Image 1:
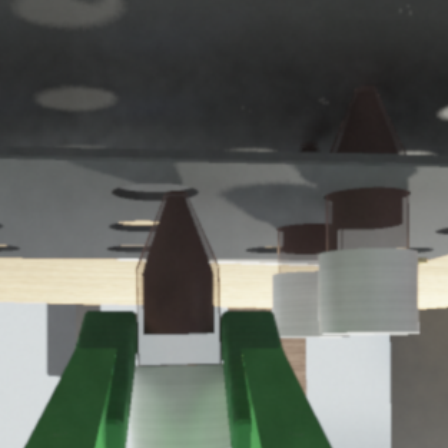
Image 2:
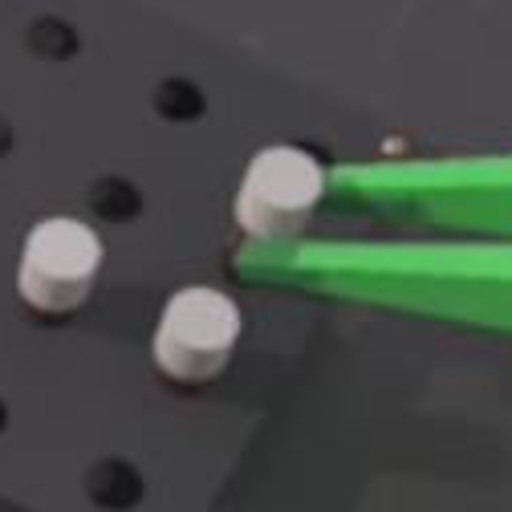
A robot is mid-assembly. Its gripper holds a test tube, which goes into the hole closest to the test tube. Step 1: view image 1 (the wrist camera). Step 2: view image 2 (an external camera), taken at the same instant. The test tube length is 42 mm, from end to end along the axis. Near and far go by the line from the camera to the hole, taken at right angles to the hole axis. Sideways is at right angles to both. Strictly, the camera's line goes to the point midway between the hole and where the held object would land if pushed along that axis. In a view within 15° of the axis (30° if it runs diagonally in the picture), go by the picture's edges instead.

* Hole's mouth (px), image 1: (155, 192)
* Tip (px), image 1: (175, 192)
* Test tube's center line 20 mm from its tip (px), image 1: (178, 314)
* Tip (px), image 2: (247, 276)
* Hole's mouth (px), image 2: (247, 264)
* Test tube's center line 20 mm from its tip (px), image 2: (264, 230)
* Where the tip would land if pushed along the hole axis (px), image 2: (246, 276)
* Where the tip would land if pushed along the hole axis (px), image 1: (175, 191)

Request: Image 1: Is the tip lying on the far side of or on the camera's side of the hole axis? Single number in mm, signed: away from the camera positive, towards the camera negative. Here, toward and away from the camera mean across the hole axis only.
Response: -1.1

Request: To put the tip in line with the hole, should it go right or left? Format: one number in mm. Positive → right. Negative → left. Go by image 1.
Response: -3.4

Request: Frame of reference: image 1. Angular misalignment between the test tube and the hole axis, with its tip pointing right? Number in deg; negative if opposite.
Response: -1

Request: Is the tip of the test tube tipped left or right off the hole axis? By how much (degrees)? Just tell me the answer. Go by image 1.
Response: Left, 1°

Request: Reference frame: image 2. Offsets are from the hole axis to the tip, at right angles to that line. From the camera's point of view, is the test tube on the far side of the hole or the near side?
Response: The near side

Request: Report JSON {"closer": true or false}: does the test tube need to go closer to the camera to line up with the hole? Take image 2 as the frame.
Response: {"closer": false}
